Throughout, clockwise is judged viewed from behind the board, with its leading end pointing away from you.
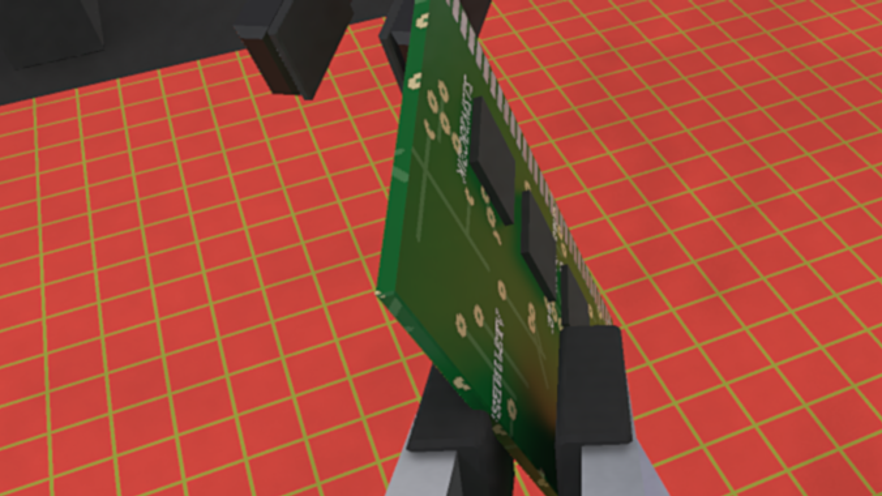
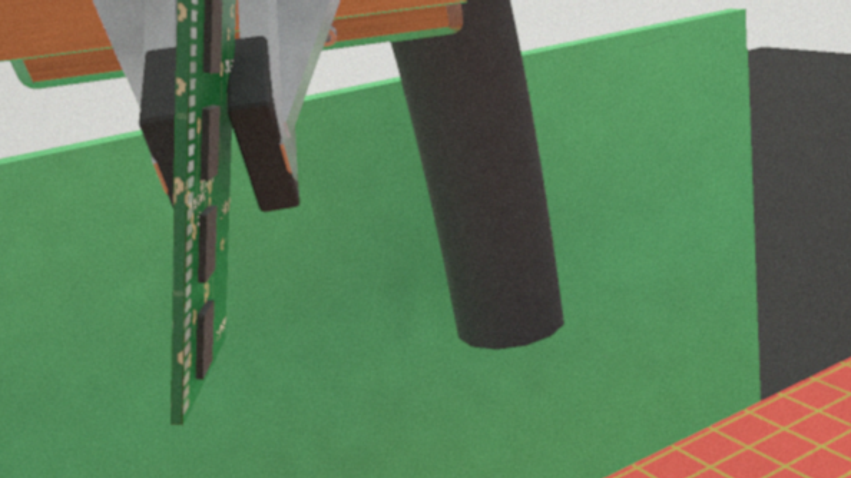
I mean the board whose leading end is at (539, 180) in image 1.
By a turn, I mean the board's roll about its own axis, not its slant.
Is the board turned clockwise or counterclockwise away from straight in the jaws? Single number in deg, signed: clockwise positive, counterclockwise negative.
-16

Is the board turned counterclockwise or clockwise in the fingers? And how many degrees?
Counterclockwise, 16°

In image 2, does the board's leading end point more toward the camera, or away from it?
Toward
